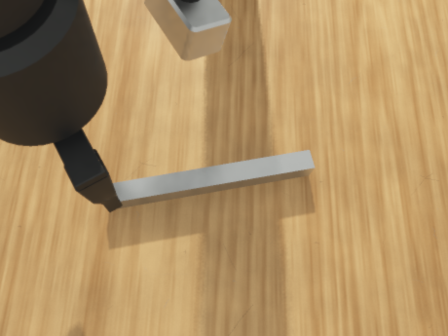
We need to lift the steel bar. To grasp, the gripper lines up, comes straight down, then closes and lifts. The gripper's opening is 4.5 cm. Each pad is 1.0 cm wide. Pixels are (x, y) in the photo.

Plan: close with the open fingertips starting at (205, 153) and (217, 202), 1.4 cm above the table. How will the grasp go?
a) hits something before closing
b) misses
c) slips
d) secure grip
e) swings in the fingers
d
